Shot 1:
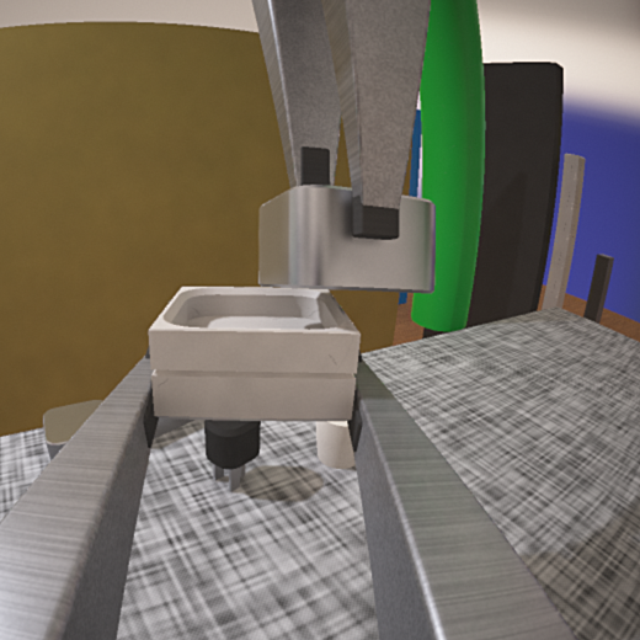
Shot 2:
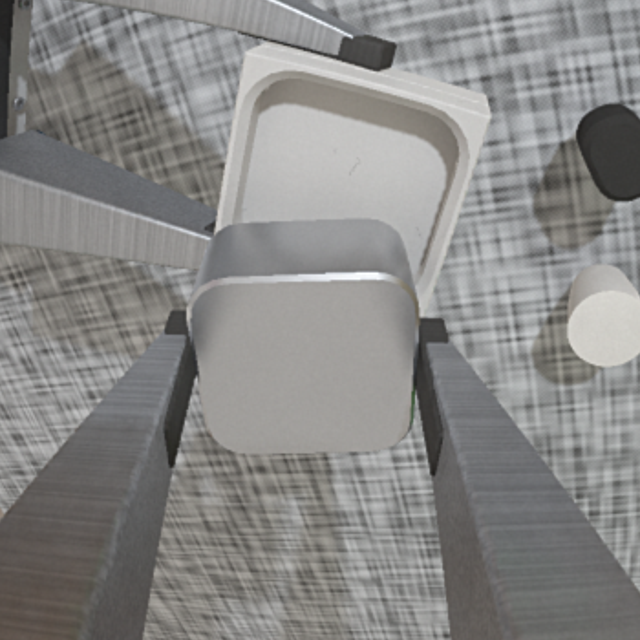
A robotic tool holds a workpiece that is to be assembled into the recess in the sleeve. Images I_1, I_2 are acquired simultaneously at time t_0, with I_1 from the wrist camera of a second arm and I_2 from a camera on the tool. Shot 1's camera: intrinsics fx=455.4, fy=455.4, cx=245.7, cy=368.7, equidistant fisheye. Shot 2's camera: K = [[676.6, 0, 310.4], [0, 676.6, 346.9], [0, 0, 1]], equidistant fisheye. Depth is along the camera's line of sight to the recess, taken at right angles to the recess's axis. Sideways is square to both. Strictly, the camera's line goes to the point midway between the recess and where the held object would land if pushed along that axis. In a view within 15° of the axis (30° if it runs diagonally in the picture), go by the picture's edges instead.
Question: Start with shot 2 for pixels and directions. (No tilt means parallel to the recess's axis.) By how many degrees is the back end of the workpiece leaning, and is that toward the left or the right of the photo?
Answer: 11°, toward the right.
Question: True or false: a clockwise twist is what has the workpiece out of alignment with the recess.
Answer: False
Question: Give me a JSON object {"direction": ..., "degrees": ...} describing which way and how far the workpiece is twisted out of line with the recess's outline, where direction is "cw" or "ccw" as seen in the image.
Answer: {"direction": "ccw", "degrees": 14}
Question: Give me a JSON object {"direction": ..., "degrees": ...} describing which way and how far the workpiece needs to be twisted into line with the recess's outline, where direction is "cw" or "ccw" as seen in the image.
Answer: {"direction": "cw", "degrees": 14}
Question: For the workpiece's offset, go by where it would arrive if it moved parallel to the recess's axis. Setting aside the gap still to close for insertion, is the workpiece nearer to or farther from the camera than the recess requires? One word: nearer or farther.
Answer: farther
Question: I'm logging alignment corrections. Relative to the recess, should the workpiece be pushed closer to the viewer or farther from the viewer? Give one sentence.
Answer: It should be pushed closer to the viewer.
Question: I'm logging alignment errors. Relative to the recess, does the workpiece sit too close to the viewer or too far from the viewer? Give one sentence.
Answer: It sits too far from the viewer.
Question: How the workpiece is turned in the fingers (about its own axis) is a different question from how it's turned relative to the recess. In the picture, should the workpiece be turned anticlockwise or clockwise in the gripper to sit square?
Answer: clockwise
